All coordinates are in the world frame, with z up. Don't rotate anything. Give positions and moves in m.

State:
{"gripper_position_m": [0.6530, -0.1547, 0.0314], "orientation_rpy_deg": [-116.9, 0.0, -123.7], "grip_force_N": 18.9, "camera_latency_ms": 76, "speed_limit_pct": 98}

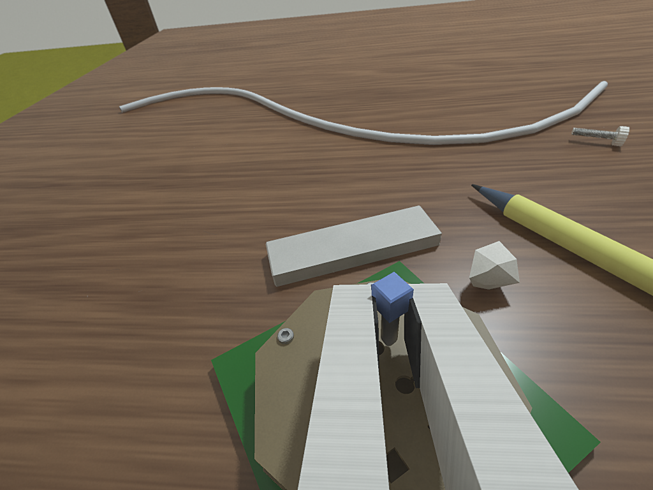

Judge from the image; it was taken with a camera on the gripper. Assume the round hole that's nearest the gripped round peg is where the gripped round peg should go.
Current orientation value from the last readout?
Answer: [-116.9, 0.0, -123.7]
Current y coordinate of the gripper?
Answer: -0.1547
